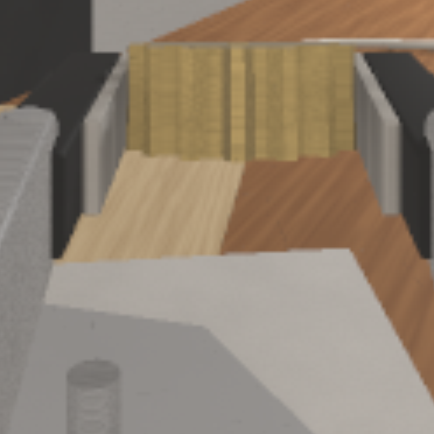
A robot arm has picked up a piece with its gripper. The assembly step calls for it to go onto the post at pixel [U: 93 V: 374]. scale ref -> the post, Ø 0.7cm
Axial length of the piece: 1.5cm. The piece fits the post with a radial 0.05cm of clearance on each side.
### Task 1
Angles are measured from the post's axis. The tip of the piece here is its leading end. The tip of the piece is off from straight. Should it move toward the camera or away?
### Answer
away
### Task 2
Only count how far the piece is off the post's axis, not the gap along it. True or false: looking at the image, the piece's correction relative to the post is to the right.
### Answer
False
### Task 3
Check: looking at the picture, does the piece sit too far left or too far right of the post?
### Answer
Too far right
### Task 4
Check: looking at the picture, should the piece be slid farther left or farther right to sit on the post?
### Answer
Farther left
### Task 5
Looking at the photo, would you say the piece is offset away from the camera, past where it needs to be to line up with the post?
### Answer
Yes
